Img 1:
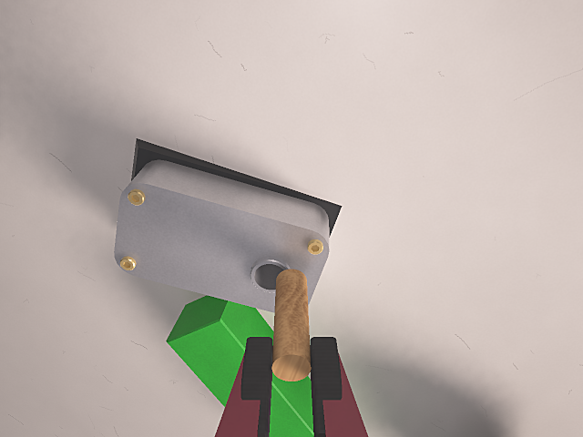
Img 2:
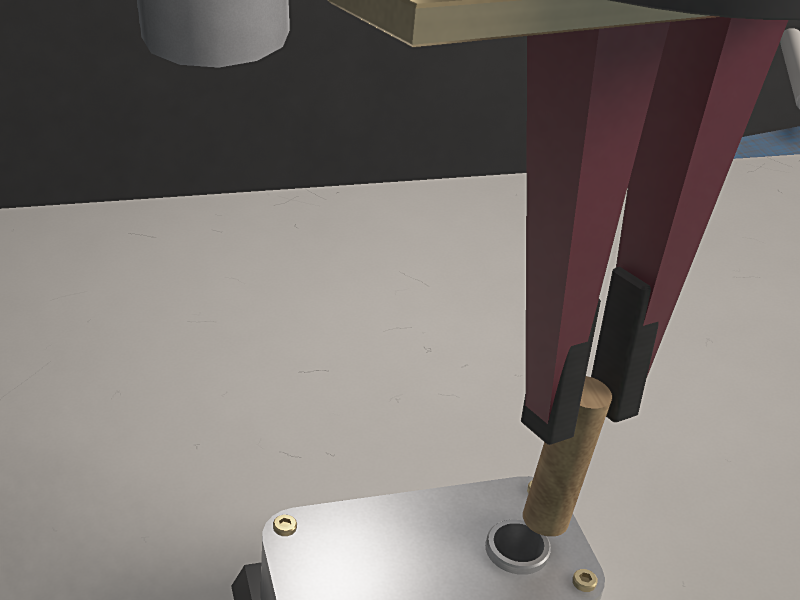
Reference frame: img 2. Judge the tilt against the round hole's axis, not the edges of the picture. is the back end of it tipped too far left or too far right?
right
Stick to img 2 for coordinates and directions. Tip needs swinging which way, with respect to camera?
Away from the camera.
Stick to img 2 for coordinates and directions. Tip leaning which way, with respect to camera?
Toward the camera.
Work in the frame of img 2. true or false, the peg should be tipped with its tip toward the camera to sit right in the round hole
false
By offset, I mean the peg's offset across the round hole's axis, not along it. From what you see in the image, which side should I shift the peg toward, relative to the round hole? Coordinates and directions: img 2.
The left
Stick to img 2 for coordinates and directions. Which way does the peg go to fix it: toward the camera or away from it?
Toward the camera, 6.1 mm.
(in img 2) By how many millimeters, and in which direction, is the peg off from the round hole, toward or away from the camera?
6.1 mm away from the camera
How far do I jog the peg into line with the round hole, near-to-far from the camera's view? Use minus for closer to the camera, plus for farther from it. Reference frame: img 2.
-6.1 mm
